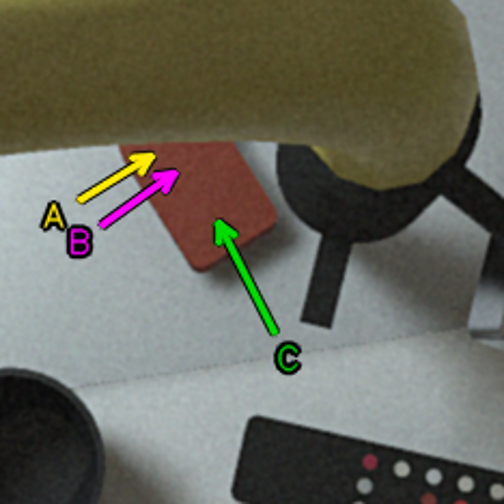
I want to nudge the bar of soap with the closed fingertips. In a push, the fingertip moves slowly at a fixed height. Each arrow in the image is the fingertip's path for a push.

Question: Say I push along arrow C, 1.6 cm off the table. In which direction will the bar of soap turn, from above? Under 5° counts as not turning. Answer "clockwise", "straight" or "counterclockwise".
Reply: straight
